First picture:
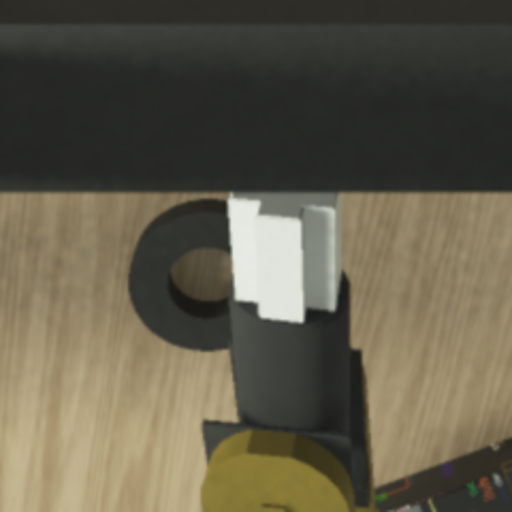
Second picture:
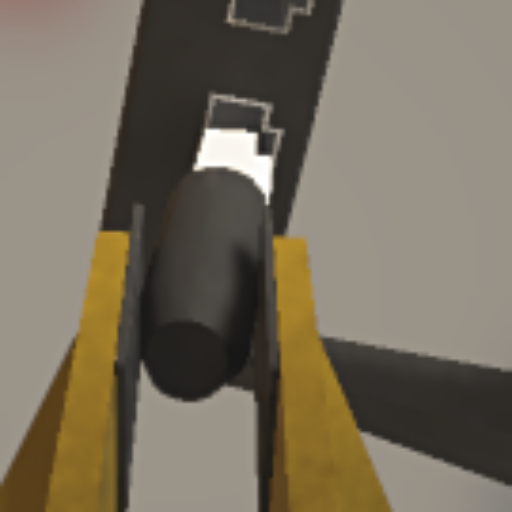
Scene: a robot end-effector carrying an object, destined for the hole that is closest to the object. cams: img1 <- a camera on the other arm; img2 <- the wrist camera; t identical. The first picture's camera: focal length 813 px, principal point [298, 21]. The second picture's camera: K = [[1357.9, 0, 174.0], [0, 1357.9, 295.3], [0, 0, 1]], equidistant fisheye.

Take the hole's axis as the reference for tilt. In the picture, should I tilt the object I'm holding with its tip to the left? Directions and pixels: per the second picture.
Yes

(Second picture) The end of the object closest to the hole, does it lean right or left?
It leans right.

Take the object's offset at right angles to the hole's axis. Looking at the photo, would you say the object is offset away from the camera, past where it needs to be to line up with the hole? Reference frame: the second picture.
Yes

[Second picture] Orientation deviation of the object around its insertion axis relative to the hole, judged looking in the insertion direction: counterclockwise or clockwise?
counterclockwise

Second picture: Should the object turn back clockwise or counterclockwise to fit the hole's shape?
clockwise

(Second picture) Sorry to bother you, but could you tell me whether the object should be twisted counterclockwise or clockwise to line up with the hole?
Clockwise
